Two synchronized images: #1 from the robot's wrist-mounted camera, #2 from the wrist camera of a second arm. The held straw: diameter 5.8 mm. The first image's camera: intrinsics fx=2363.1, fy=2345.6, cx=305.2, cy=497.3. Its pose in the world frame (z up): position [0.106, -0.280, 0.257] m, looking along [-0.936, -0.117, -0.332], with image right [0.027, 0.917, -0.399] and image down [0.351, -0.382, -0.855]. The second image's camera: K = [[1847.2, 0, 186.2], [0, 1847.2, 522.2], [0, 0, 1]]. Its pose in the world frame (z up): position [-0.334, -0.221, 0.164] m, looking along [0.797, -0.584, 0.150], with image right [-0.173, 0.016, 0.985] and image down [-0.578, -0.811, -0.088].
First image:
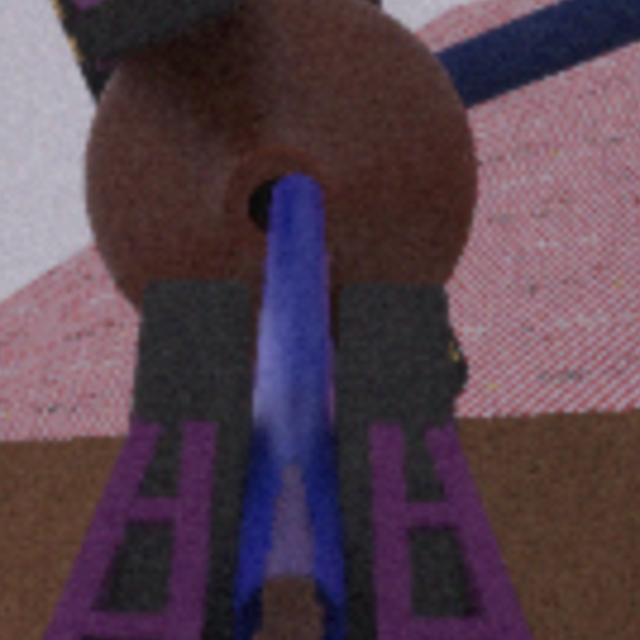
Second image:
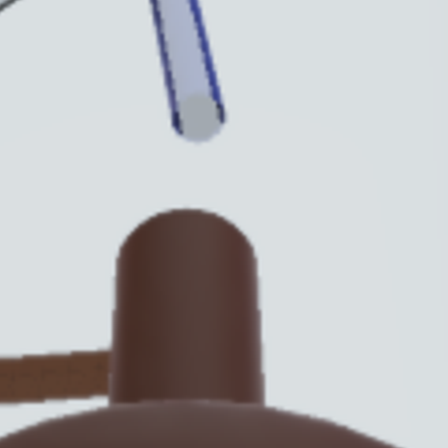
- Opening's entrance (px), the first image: [276, 207]
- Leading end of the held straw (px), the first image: [297, 199]
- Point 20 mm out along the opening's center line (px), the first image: [274, 217]
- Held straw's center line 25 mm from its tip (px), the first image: [296, 234]
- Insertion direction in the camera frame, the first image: [0.00, -0.18, 0.98]
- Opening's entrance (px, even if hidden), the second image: [186, 271]
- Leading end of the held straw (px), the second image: [198, 117]
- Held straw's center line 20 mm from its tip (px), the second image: [183, 44]
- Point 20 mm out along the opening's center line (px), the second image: [186, 171]
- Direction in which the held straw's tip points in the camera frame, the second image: [0.08, 0.59, -0.80]
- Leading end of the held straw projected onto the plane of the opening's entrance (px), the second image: [199, 240]
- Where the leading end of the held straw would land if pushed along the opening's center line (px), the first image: [297, 187]

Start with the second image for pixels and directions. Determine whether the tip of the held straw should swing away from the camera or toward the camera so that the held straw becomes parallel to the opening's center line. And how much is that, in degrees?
Away, 2°

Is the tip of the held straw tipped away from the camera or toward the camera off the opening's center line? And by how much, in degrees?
Toward, 2°

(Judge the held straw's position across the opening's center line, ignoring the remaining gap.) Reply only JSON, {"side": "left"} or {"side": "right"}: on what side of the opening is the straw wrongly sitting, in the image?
{"side": "right"}

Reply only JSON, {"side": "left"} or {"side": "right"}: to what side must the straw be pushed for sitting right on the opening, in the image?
{"side": "left"}

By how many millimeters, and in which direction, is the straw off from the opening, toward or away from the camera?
3 mm toward the camera

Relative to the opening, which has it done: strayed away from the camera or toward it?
toward

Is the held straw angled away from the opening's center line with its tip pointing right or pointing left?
Right

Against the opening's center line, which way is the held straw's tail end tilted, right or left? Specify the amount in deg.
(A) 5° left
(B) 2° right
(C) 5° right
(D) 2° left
A
